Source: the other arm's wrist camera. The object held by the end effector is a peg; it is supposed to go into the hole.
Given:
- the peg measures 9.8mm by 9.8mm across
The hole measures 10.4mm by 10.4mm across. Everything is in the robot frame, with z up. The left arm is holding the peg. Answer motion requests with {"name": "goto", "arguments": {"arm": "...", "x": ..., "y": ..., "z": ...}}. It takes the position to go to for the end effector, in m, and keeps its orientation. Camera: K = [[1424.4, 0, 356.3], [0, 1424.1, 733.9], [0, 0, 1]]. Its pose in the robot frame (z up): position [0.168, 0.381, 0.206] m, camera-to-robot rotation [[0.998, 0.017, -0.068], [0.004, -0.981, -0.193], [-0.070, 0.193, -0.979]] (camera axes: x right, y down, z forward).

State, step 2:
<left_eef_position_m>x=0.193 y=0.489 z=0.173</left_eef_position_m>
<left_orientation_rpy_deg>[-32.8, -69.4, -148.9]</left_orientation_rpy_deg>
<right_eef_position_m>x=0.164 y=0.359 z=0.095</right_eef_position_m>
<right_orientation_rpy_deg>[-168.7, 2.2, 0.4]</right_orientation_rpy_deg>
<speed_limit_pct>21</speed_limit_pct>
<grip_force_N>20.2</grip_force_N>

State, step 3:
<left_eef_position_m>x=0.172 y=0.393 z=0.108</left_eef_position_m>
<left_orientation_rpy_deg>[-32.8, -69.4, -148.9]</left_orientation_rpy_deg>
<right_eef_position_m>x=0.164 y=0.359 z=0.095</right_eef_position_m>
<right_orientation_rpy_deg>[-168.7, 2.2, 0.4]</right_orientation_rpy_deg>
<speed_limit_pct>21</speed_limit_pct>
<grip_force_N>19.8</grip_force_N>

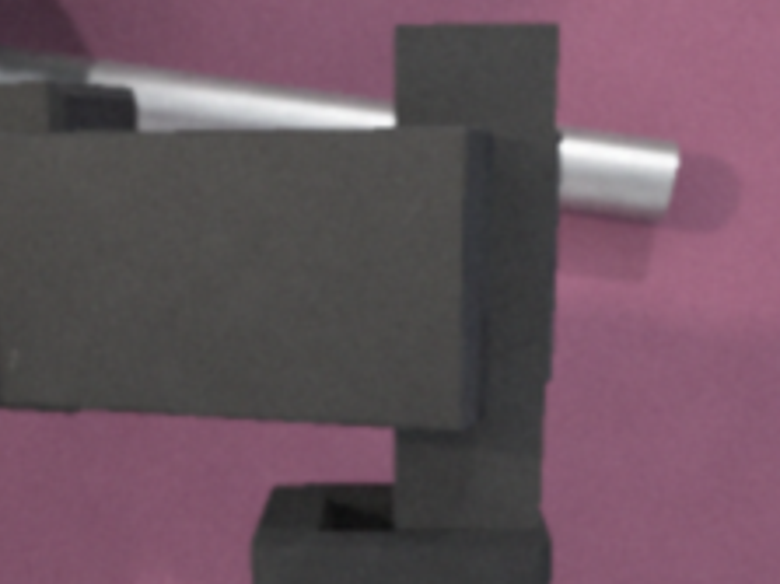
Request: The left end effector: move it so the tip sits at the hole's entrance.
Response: {"name": "goto", "arguments": {"arm": "left", "x": 0.168, "y": 0.393, "z": 0.107}}

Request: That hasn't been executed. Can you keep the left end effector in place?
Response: {"name": "goto", "arguments": {"arm": "left", "x": 0.172, "y": 0.393, "z": 0.108}}
